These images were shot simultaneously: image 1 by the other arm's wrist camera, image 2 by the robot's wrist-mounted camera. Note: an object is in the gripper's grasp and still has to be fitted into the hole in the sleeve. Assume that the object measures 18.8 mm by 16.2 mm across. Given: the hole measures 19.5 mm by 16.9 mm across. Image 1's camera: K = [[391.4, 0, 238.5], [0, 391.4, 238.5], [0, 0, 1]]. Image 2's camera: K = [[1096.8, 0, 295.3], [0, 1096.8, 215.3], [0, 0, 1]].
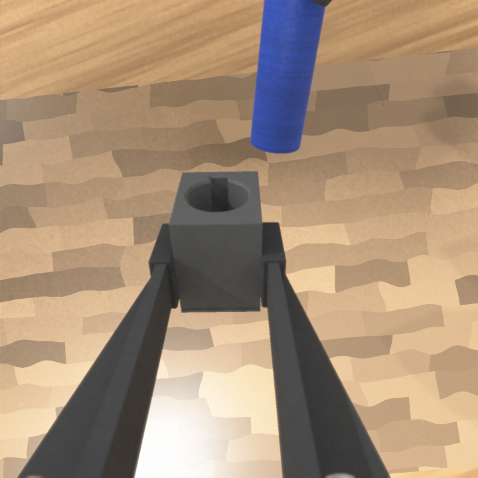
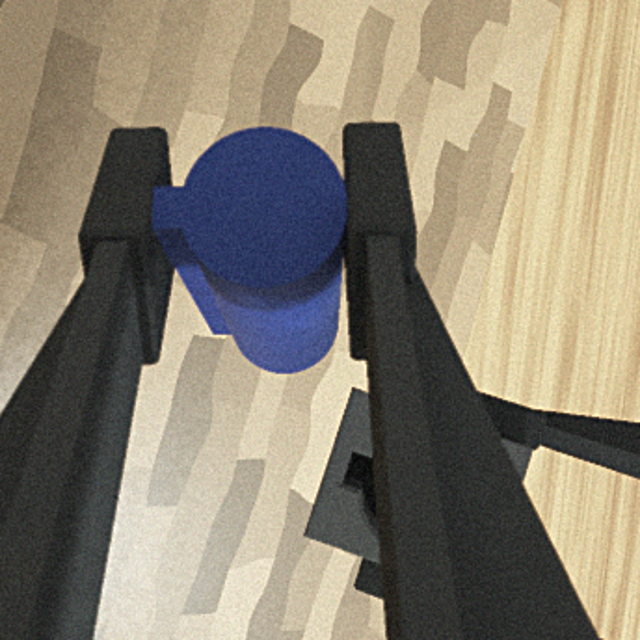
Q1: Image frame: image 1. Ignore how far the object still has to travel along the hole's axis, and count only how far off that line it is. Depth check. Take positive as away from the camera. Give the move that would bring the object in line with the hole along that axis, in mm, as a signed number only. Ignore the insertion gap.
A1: -27
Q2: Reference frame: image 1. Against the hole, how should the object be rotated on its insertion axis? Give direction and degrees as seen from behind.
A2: Clockwise 20°
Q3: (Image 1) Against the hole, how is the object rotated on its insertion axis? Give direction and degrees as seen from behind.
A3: Anticlockwise 20°
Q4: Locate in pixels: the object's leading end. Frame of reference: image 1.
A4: (275, 142)
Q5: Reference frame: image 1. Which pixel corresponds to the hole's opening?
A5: (217, 194)
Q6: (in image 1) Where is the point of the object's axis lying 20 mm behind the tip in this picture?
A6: (284, 78)
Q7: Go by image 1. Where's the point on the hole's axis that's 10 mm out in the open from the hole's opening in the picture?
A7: (216, 160)
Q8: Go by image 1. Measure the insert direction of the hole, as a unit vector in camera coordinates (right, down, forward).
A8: [0.02, 0.81, 0.59]
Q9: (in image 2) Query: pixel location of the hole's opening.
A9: (418, 492)
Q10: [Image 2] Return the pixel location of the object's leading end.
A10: (284, 319)
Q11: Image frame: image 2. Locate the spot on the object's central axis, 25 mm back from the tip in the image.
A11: (278, 283)
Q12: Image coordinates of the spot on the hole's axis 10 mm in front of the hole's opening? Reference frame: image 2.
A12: (421, 496)
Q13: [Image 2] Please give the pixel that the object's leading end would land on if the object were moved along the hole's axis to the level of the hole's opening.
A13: (286, 322)
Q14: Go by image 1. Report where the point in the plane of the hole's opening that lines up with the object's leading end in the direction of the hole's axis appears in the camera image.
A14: (274, 153)
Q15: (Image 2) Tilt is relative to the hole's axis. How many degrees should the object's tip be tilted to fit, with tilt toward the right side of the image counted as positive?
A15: 2°
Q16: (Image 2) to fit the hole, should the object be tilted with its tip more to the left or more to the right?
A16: right
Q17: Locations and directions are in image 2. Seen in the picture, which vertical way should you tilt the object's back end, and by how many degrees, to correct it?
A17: Down, 5°
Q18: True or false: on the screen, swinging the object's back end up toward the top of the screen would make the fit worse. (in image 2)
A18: True
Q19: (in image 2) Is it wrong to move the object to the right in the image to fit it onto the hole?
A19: No
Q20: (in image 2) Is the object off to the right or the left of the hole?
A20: It's off to the left.
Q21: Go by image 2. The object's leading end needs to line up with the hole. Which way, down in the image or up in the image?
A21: down
